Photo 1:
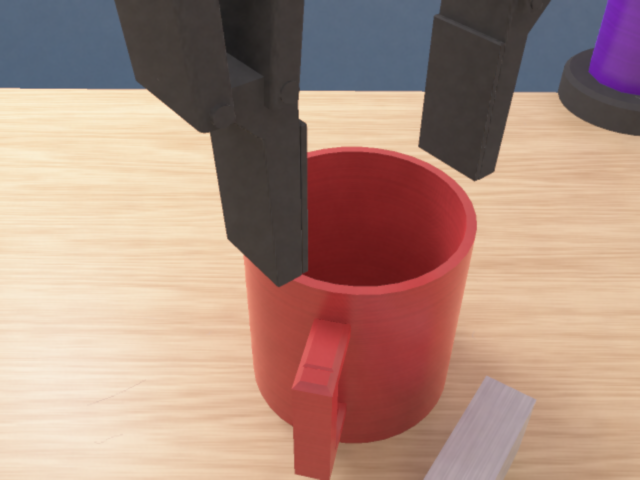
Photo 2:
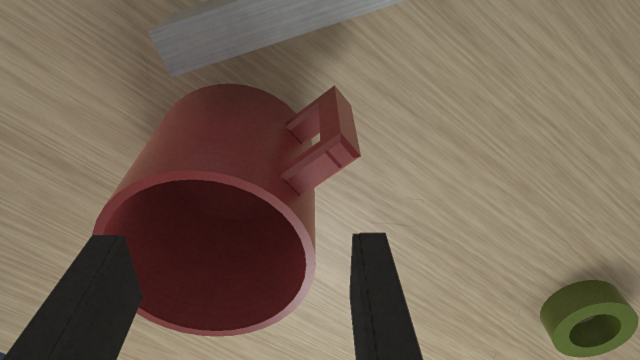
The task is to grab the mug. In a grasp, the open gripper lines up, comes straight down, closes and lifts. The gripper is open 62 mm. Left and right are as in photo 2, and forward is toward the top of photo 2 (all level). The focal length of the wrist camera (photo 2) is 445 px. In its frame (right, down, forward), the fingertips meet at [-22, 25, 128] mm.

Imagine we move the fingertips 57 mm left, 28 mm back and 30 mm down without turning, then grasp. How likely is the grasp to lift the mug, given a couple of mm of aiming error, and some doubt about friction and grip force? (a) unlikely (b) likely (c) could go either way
c

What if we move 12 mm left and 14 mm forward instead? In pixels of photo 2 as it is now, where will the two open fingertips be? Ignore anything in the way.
[80, 230] and [310, 228]

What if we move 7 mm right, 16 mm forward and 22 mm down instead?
[170, 180] and [370, 178]
